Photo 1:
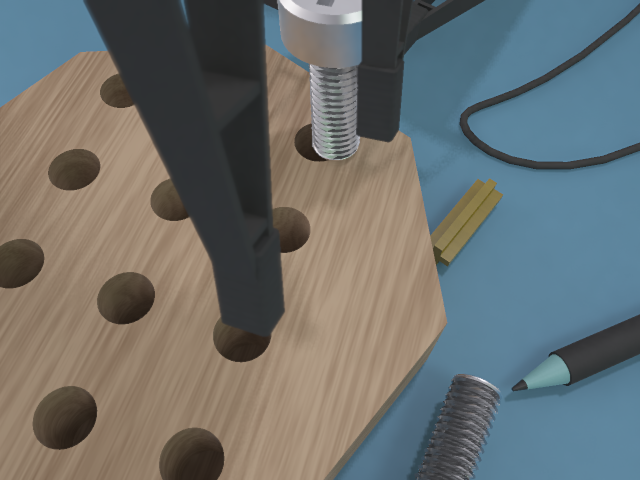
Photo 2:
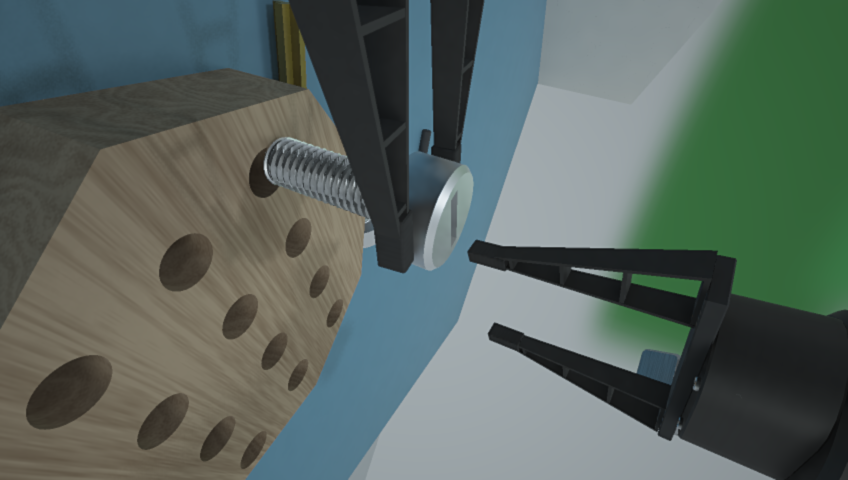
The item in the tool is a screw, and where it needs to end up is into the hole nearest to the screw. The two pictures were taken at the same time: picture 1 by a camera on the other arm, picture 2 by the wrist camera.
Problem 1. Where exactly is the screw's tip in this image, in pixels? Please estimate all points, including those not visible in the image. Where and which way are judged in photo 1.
x=336, y=144
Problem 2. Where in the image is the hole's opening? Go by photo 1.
x=318, y=141
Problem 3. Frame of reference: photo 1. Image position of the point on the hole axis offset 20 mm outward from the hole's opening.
x=319, y=110
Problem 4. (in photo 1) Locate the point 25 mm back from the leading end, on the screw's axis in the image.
x=336, y=100
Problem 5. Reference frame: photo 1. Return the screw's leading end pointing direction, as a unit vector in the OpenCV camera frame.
[0.02, 0.55, 0.84]
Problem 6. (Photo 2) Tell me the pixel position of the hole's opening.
x=267, y=172
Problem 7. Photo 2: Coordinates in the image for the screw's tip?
x=280, y=160
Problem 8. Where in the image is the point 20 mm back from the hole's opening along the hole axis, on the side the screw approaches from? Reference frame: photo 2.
x=310, y=187
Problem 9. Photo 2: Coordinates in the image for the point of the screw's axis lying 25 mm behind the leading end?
x=330, y=177
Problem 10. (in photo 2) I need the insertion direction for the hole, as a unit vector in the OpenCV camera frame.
[-0.92, -0.32, 0.24]
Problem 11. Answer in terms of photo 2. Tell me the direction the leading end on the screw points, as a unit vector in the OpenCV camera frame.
[-0.89, -0.34, 0.31]
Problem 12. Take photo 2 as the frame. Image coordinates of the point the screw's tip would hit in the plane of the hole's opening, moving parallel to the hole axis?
x=278, y=159
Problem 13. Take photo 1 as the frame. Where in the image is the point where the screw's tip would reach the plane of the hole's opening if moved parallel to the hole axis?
x=336, y=145
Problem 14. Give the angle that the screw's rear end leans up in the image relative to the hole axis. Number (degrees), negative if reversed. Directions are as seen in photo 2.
-1
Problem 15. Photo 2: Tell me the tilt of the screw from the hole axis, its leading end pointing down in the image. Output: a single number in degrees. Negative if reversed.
-1
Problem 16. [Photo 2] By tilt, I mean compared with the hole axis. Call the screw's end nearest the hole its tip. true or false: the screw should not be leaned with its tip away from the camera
true
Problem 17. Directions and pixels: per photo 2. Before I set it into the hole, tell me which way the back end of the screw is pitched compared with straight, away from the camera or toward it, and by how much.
Toward the camera by 5°
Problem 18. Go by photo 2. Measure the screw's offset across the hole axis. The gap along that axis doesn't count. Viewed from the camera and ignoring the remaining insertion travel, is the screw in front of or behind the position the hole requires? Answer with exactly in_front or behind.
behind
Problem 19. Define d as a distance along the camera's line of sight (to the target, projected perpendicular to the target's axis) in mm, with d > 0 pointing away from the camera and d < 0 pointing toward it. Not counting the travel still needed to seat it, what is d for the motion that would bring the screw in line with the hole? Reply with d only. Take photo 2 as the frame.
-4
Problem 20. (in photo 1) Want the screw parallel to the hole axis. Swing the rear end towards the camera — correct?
yes
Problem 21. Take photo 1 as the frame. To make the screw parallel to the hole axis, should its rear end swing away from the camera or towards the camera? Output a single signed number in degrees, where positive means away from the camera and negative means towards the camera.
-4
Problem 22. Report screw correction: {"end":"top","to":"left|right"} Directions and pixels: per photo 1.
{"end":"top","to":"right"}
